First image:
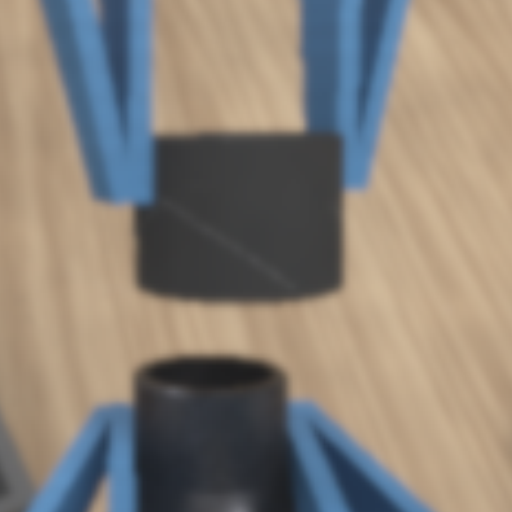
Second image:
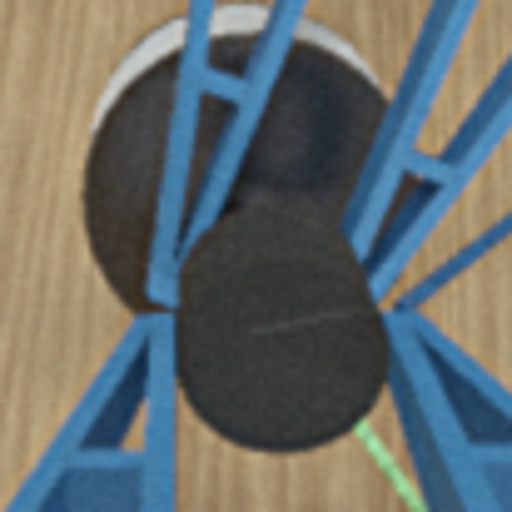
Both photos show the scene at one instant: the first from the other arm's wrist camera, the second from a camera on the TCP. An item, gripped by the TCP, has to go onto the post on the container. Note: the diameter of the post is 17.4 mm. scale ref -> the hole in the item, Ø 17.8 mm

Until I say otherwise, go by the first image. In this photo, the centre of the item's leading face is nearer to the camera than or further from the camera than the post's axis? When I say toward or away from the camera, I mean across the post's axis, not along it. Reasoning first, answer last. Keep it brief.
The first image: leading end at (238, 285), post at (209, 371)
The second image: leading end at (270, 292), post at (266, 299)
Let g be the gap along the axis, d the offset away from the first image's camera, and s the offset to the right in the first image
s ≈ 3.1 mm
In the first image it looks 9.0 mm out along the axis: 0.97 g + 0.26 d = 9.0
In the second image it looks 0.6 mm across the axis (right is positive): -0.61 d - 0.79 s = 0.6
Solving: g = 10.6 mm, d = -5.0 mm
=> Nearer
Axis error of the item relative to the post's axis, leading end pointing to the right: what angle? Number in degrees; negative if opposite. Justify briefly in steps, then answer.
Leading end at (238, 285)
10 mm back along its center line: (236, 191)
If it were straight, that would be at (236, 191)
The difference has a component of 0.0 px to the right
At about 9.65 px/mm, that's 0.0 / 9.65 = 0.0 mm
Its tail end leans asin(0.0 / 10) = 0° that way
=> 0
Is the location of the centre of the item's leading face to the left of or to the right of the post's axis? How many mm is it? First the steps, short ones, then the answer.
Leading end at (238, 285), post at (209, 371)
Gap along the axis ≈ 10.7 mm
Pushed straight on, it lands at (239, 384)
Its miss has a component of 29.1 px to the right
Scale that way ≈ 9.3 px/mm
Offset = 29.1 / 9.3 = 3.1 mm
=> Right, 3.1 mm
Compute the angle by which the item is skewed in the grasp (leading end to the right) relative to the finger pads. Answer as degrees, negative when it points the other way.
0
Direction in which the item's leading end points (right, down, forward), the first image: [0.02, 1.00, 0.07]
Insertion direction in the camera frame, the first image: [0.02, 1.00, 0.07]
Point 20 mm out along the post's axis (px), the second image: (280, 379)
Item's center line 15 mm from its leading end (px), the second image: (281, 355)
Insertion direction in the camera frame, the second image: [0.03, -0.25, 0.97]
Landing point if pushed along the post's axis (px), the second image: (263, 255)
